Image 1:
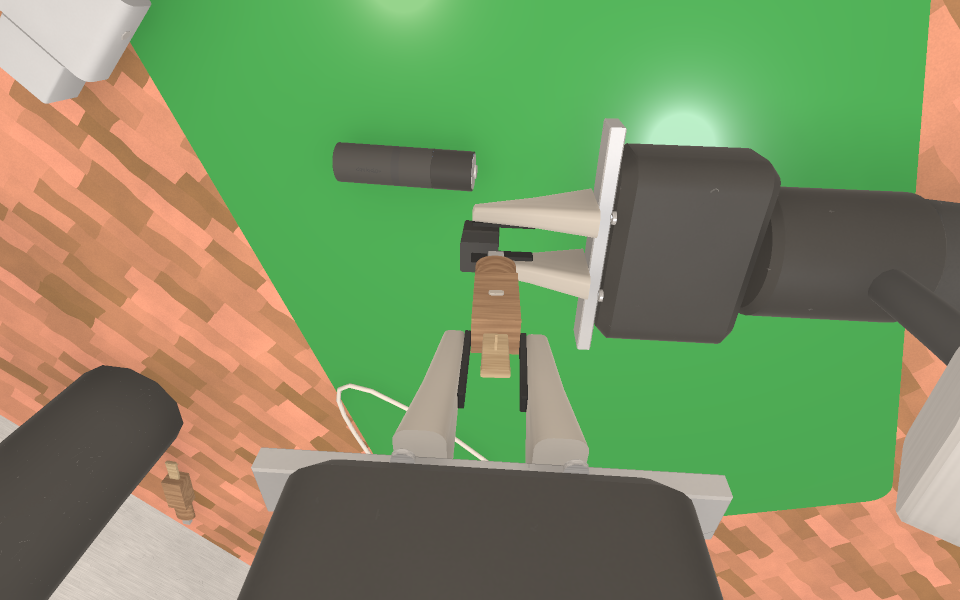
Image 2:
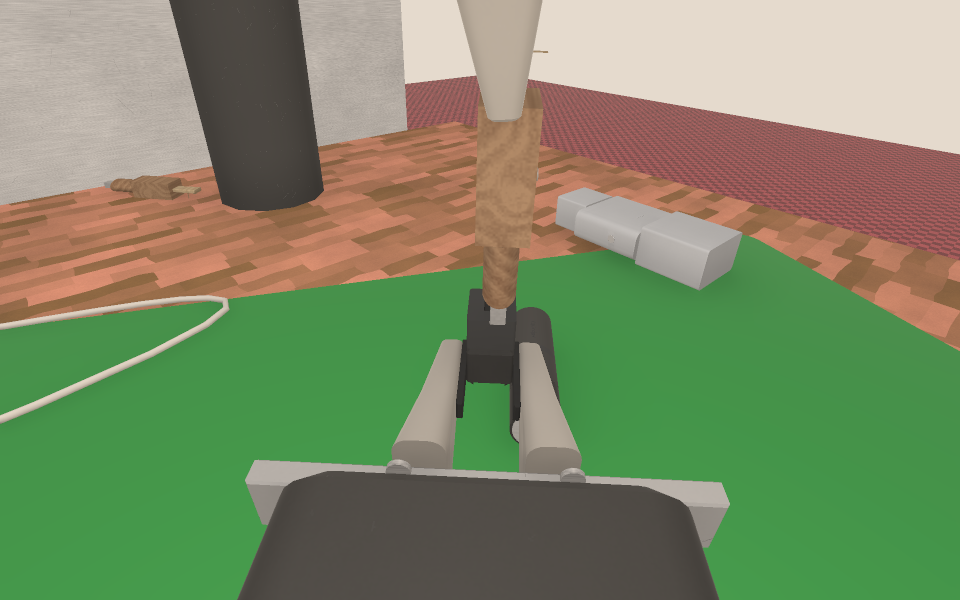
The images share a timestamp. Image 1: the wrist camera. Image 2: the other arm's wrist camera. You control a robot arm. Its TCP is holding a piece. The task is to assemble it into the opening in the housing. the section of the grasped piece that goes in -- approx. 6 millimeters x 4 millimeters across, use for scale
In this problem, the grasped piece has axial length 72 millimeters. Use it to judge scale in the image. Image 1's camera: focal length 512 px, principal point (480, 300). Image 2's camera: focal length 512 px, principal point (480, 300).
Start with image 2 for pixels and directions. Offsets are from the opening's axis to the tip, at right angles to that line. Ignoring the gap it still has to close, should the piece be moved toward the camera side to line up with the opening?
No
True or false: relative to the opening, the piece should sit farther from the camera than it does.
True
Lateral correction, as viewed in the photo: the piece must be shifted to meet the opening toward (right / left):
Left
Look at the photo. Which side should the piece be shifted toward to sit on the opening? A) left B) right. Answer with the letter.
A
